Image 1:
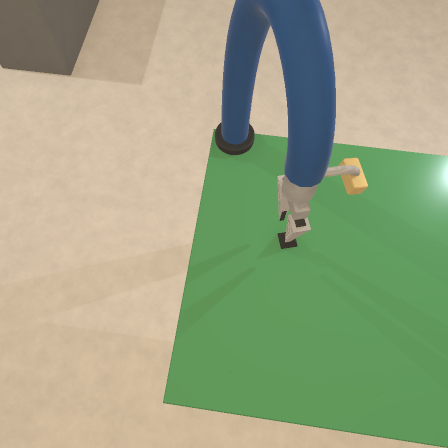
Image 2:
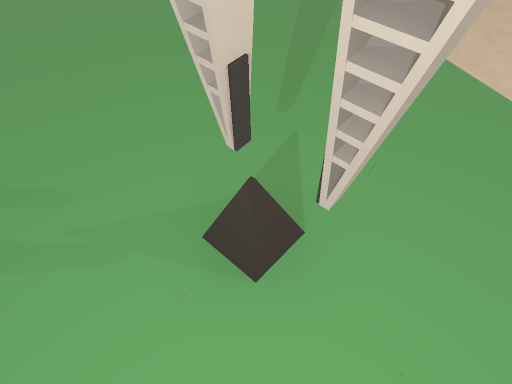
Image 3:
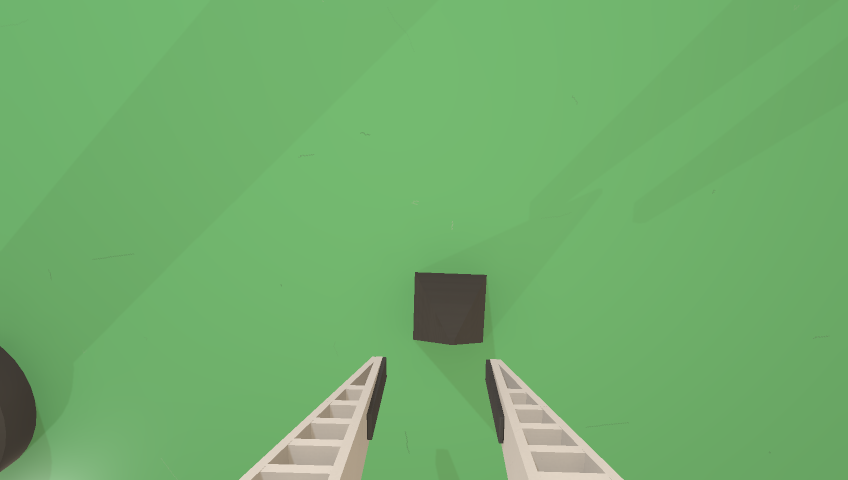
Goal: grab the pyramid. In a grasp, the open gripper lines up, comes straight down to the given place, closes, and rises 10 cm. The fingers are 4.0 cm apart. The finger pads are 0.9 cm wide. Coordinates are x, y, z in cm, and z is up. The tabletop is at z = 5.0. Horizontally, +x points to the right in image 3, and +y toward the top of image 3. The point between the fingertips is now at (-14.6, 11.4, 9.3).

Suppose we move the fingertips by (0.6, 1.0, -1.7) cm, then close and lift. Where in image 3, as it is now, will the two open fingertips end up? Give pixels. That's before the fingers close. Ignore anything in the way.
(405, 328) and (496, 329)

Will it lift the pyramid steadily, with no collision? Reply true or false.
true
